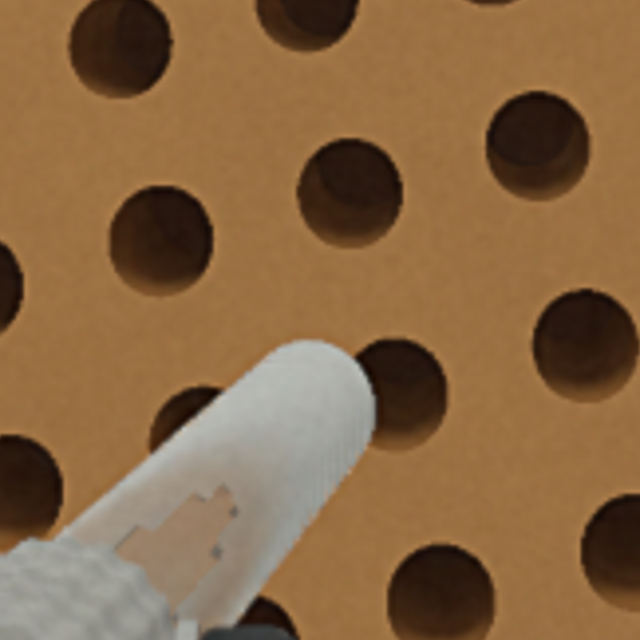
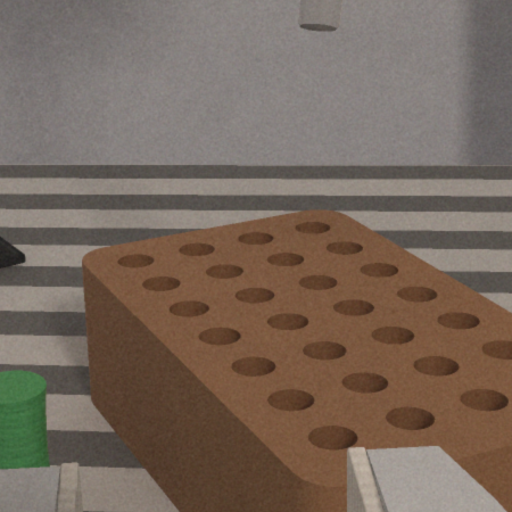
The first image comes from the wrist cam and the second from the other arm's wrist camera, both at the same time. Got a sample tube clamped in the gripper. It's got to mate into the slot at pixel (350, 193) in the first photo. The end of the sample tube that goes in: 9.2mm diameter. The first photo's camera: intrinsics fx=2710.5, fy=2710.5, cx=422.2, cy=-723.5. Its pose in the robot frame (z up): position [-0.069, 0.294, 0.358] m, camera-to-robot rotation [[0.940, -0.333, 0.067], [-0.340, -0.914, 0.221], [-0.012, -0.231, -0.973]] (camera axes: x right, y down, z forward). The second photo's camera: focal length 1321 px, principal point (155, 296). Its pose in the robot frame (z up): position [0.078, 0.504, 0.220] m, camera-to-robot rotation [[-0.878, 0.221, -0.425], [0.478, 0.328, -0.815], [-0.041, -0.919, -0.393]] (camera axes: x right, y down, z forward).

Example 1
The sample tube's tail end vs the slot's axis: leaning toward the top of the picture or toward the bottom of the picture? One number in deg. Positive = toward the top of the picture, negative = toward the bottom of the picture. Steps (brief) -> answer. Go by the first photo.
Leading end at (310, 409)
50 mm back along its center line: (158, 571)
If it were straight, that would be at (258, 582)
The difference has a component of 9.4 px toward the top of the picture
At about 21.31 px/mm, that's 9.4 / 21.31 = 0.4 mm
Its tail end leans asin(0.4 / 50) = 0° that way
=> 0

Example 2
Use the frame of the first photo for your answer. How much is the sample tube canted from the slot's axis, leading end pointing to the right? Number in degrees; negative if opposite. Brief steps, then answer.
Leading end at (310, 409)
50 mm back along its center line: (158, 571)
If it were straight, that would be at (258, 582)
The difference has a component of 100.2 px to the left
At about 19.64 px/mm, that's 100.2 / 19.64 = 5.1 mm
Its tail end leans asin(5.1 / 50) = 6° that way, so its leading end points to the right
=> 6

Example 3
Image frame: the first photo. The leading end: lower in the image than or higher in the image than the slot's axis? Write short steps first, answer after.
Leading end at (310, 409), slot at (350, 193)
Gap along the axis ≈ 75.0 mm
Pushed straight in, it lands at (351, 271)
Its miss has a component of 78.5 px toward the bottom of the picture
Scale that way ≈ 10.99 px/mm
Offset = 78.5 / 10.99 = 7.1 mm
=> Lower
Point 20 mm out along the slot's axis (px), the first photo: (341, 215)
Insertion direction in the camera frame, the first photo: [0.01, 0.23, 0.97]
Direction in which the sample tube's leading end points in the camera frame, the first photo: [0.11, 0.24, 0.96]
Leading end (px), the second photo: (318, 27)
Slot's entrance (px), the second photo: (324, 350)
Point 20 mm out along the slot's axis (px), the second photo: (325, 272)
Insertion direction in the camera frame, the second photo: [0.04, 0.92, 0.39]
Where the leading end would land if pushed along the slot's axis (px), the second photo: (315, 338)

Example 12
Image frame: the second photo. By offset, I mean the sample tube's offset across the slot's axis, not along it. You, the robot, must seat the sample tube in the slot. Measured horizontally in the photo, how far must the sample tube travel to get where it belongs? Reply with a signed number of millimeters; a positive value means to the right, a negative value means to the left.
+2.1 mm

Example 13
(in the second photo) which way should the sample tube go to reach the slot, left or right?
right
